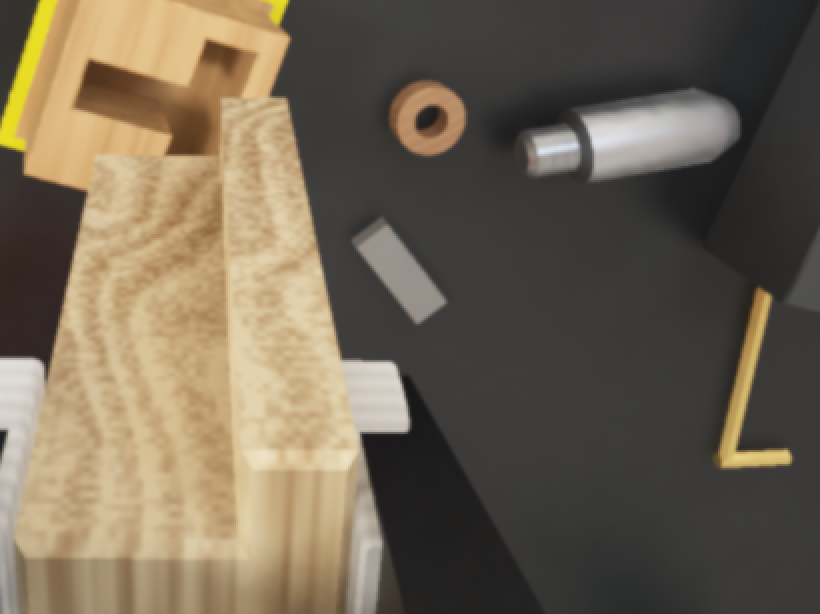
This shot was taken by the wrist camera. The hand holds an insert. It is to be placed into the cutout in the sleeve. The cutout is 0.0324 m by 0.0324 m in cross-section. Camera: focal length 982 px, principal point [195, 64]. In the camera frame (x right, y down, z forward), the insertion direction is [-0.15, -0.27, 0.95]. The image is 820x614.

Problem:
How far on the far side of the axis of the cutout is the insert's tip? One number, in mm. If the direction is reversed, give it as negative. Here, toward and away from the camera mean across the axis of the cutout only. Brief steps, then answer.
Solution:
Leading end at [189, 179], cutout at [157, 106]
Gap along the axis ≈ 31.1 mm
Pushed straight in, it lands at [167, 121]
Its miss has a component of 17.4 px away from the camera
Scale that way ≈ 4.62 px/mm
Offset = 17.4 / 4.62 = 3.8 mm
So: 3.8
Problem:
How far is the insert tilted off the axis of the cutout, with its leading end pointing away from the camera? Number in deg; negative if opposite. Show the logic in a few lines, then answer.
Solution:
Leading end at [189, 179]
50 mm back along its center line: [186, 367]
If it were straight, that would be at [247, 331]
The difference has a component of 15.3 px away from the camera
At about 6.87 px/mm, that's 15.3 / 6.87 = 2.2 mm
Its tail end leans asin(2.2 / 50) = 3° that way, so its leading end points towards the camera
So: -3
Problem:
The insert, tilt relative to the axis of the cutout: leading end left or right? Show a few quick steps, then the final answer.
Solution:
Leading end at [189, 179]
50 mm back along its center line: [186, 367]
If it were straight, that would be at [247, 331]
The difference has a component of 70.0 px left
At about 7.95 px/mm, that's 70.0 / 7.95 = 8.8 mm
Its tail end leans asin(8.8 / 50) = 10° that way, so its leading end points right
So: Right
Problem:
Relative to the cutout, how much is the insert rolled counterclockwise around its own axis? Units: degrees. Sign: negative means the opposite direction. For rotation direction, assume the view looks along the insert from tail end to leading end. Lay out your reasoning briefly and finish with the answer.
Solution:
Across its leading end, its midline runs from [104, 179] to [275, 180]
Matched to the cutout, that would run from [108, 153] to [269, 204]
So it's rolled about 19° counterclockwise
So: 19
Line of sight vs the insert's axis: 28°
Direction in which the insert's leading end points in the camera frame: [0.00, -0.37, 0.93]
